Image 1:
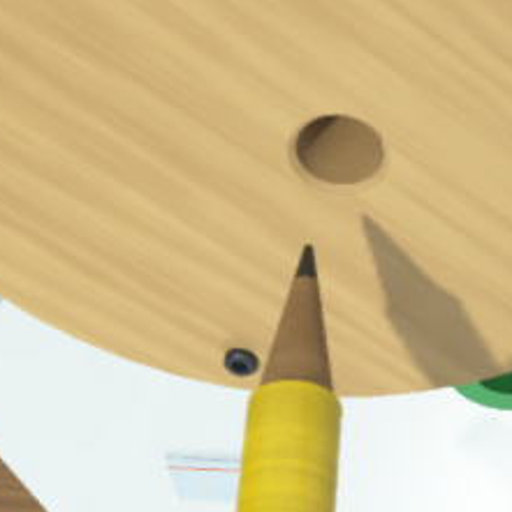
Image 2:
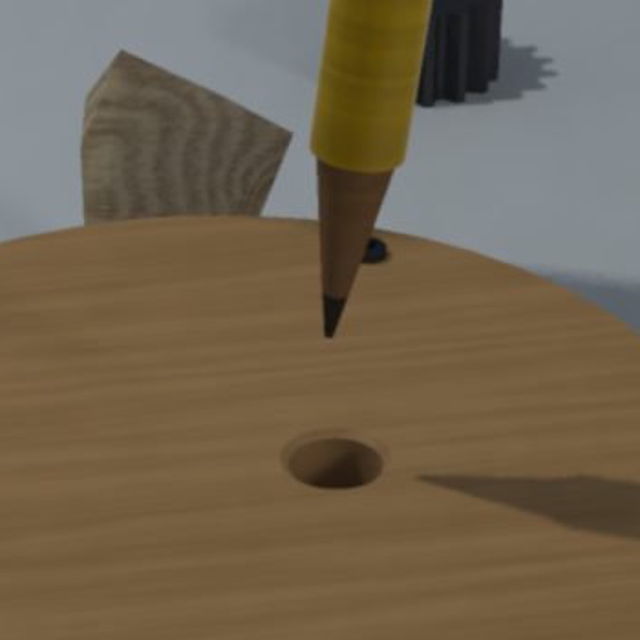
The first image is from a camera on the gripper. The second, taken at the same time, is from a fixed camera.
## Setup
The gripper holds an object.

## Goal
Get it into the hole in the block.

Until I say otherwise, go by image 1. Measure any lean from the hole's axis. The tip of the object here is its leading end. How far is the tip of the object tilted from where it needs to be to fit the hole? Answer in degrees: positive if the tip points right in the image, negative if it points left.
-6°

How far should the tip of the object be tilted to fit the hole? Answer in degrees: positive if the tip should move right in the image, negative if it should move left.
+6°

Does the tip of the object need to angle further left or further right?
Further right

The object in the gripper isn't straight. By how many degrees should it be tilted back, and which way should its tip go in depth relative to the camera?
3°, tip away from the camera

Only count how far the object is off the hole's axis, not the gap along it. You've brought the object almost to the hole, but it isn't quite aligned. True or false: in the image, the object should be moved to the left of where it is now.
False
